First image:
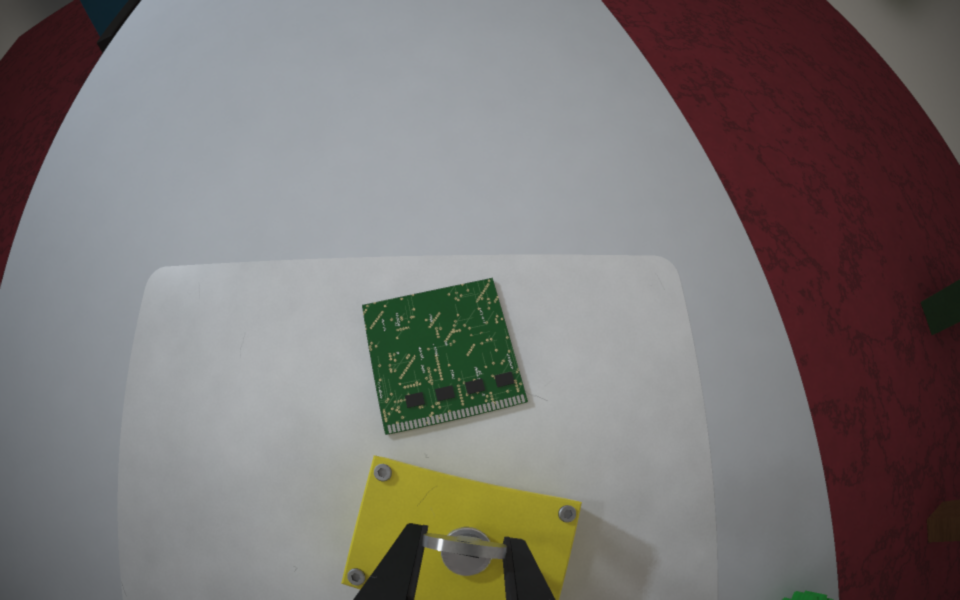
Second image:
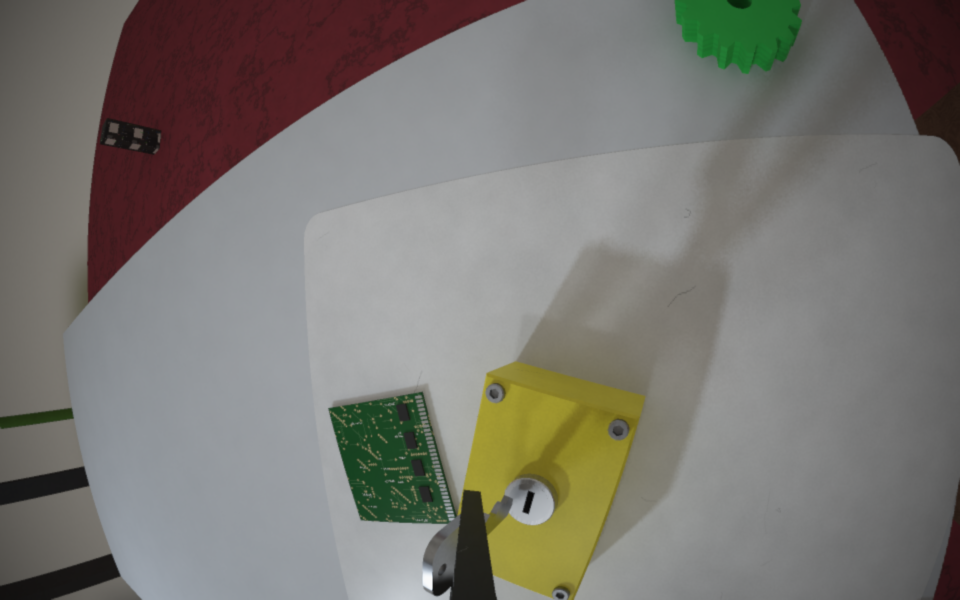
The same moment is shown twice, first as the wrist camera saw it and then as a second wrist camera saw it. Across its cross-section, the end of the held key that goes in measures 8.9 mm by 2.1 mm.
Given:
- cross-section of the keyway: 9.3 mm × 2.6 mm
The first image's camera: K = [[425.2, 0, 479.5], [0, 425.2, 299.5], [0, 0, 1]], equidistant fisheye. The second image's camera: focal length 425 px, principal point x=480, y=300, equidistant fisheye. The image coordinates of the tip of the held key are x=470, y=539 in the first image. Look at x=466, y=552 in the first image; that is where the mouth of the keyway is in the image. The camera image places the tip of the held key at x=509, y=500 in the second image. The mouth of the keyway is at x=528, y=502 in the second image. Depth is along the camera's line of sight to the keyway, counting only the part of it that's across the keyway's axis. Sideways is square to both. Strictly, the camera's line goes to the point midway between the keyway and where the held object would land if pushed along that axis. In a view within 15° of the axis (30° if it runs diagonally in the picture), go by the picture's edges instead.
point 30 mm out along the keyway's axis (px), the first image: x=469, y=571
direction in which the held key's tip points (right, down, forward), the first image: [0.03, 0.49, 0.87]
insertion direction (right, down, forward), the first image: [-0.06, 0.39, 0.92]
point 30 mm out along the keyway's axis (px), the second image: x=493, y=545
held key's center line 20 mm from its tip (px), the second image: x=478, y=530
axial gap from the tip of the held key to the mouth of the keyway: 3.3 mm
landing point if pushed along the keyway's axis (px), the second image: x=513, y=497
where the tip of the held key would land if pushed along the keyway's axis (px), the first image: x=470, y=538
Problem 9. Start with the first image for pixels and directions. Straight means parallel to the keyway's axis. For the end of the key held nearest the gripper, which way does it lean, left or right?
left
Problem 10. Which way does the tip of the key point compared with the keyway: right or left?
Right
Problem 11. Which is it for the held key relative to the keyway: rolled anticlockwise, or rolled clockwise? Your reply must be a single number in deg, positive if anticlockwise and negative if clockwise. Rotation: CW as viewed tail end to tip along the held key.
+4.5
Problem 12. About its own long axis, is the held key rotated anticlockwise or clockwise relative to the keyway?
anticlockwise
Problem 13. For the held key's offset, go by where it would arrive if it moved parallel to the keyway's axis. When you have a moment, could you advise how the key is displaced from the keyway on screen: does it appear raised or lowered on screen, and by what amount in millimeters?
Raised, 5.6 mm
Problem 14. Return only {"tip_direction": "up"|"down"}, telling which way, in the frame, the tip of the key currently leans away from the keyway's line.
{"tip_direction": "down"}
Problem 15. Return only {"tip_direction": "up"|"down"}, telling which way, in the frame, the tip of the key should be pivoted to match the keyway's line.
{"tip_direction": "up"}
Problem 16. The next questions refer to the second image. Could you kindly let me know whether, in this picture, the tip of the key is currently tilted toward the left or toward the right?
The tip is tilted toward the right.
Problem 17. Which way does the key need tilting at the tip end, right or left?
Left
